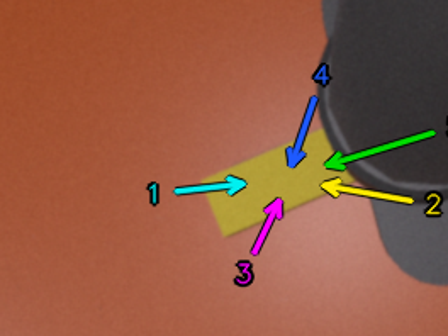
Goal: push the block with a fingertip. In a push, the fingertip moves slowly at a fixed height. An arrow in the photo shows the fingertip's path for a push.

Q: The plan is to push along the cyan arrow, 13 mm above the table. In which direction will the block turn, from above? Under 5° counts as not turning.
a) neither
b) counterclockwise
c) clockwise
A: a
